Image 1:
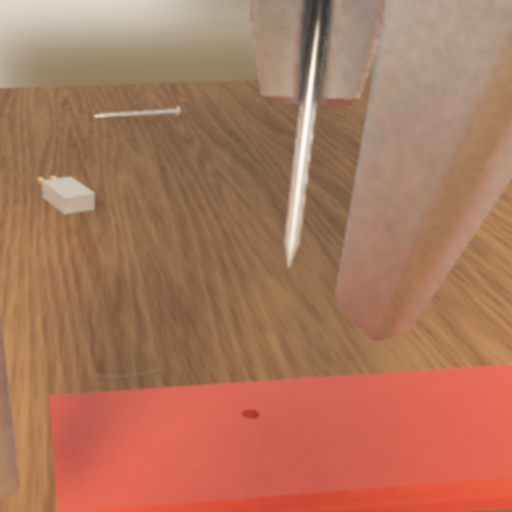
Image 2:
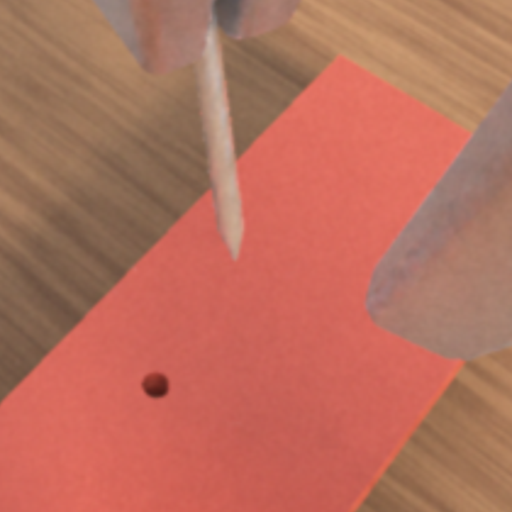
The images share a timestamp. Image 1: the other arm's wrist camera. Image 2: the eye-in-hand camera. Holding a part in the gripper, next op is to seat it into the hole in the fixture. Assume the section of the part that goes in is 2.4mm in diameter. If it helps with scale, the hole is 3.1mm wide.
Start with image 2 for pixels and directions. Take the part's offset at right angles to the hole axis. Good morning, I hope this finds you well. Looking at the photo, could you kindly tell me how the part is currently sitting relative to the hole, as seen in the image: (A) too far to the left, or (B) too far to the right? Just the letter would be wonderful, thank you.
B
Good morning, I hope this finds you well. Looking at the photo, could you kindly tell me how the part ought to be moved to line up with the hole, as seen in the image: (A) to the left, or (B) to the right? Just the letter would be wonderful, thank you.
A
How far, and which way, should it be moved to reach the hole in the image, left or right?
6.1 mm left
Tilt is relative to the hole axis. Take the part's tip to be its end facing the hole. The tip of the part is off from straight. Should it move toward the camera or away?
away
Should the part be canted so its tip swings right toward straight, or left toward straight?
Left
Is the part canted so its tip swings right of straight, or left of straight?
Right
